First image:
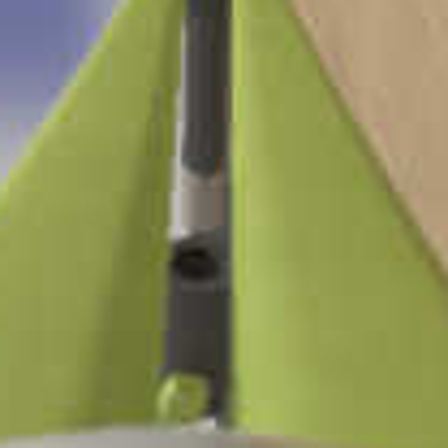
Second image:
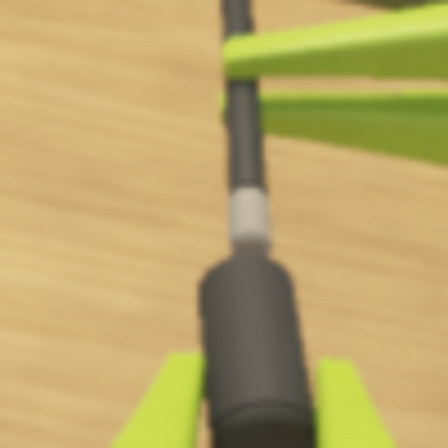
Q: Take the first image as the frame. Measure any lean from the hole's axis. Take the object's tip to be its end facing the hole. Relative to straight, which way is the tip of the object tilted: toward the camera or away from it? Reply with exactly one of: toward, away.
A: away

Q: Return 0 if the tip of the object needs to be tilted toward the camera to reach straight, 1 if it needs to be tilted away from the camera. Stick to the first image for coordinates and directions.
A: 0

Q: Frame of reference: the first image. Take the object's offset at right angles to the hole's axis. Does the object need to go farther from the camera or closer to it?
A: Farther from the camera, by 1.8 mm.

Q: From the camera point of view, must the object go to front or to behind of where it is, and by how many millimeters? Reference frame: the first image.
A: To behind, 1.8 mm

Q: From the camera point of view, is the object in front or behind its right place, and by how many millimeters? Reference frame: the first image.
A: In front, 1.8 mm
